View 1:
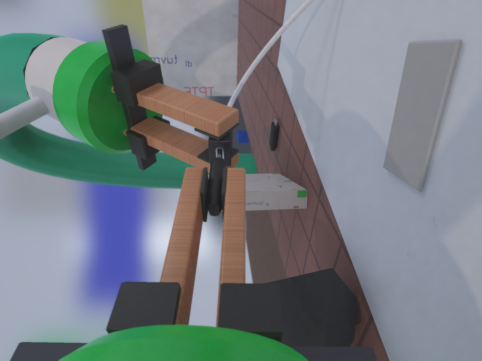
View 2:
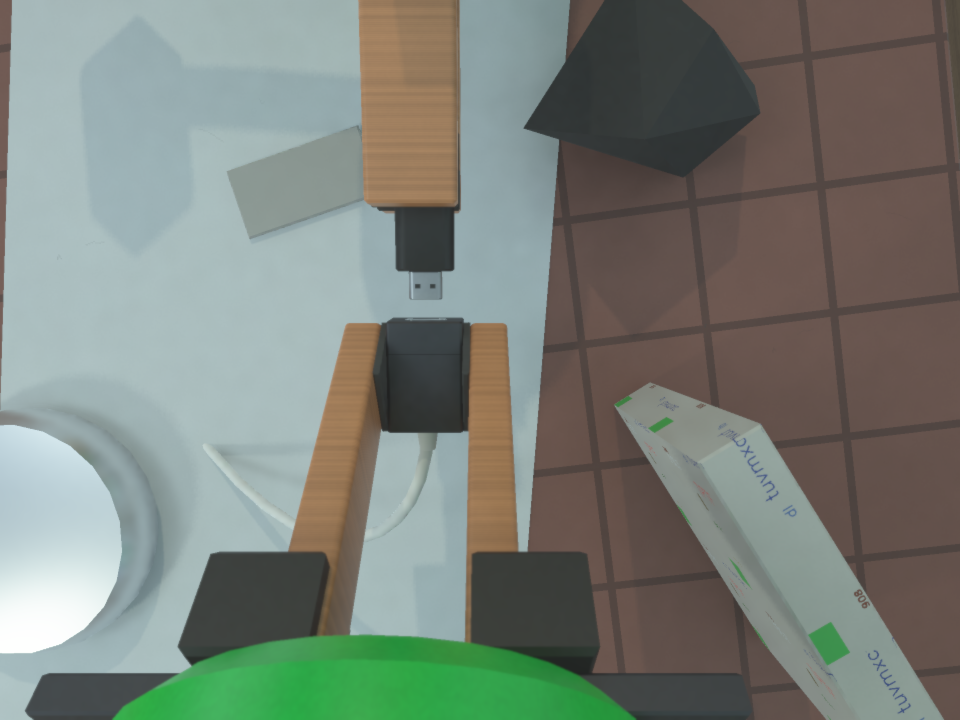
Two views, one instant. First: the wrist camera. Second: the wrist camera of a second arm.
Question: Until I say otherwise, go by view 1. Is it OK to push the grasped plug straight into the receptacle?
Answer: Yes. It's lined up and straight, so guide it straight in.
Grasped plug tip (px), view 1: (219, 159)
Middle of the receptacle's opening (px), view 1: (219, 154)
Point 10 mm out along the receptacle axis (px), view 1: (218, 164)
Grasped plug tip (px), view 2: (425, 299)
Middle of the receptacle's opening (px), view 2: (426, 319)
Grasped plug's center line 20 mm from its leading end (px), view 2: (424, 217)
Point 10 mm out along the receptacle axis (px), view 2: (425, 279)
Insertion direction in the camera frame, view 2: [0.00, 0.99, 0.16]
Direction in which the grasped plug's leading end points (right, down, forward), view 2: [0.00, 0.99, 0.16]
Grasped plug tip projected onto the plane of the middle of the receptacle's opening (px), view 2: (426, 319)
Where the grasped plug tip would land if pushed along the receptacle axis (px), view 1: (219, 154)
